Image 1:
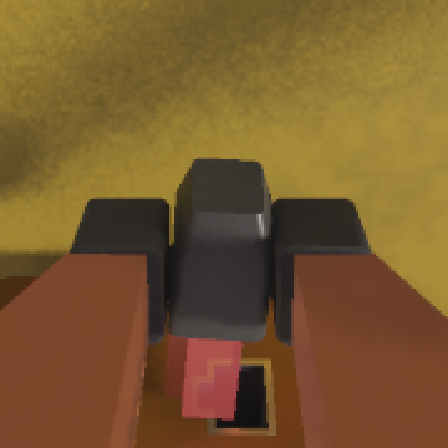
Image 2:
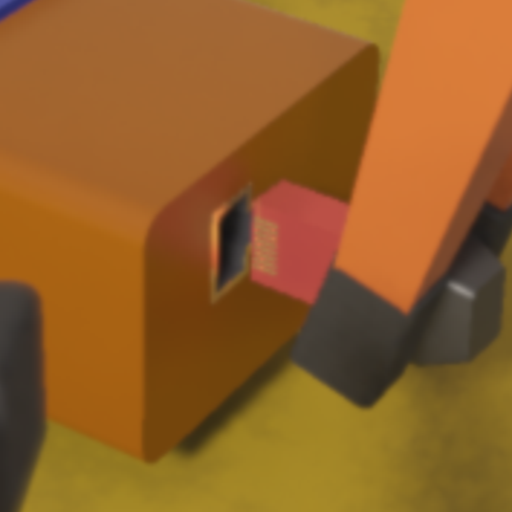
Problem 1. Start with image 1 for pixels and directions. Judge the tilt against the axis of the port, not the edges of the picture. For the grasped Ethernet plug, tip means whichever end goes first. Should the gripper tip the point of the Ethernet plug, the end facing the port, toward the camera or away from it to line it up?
Toward the camera

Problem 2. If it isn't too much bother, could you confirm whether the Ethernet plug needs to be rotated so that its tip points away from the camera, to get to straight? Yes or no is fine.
No

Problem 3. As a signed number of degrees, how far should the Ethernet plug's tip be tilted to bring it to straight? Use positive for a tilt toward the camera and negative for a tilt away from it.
+2°

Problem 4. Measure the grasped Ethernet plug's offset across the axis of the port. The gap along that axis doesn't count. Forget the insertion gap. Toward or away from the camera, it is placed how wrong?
Too much toward the camera

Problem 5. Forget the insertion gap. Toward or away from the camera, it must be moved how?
Away from the camera

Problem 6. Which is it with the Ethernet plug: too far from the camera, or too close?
Too close to the camera, 0.9 mm.

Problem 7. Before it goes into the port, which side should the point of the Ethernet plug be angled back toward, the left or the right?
It should be angled back toward the right.

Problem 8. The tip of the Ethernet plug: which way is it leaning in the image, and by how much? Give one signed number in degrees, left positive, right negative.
3°

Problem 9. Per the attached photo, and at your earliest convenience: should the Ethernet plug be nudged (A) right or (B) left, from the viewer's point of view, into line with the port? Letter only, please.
A
